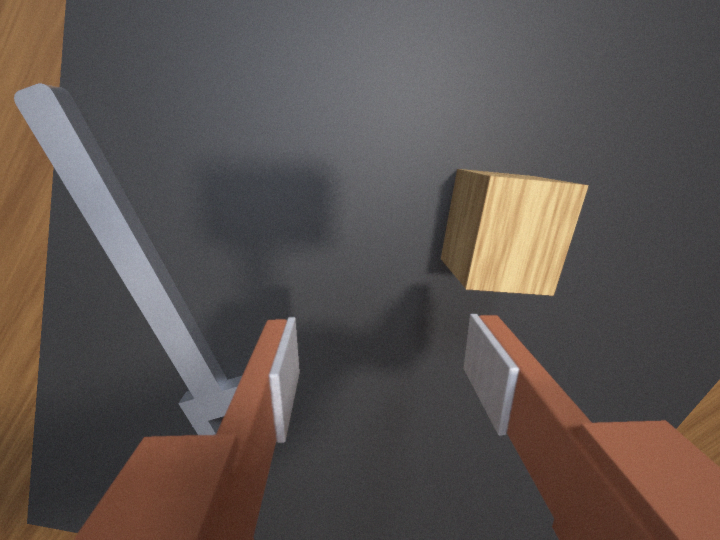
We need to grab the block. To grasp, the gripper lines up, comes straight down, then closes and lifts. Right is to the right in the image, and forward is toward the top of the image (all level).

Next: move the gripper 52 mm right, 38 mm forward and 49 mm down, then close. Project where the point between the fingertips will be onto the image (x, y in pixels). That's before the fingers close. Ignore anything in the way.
[487, 209]

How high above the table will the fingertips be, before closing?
5 mm

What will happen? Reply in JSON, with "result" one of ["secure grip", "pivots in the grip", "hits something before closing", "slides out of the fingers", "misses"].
{"result": "secure grip"}

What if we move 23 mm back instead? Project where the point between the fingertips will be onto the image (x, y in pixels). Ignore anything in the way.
[381, 396]
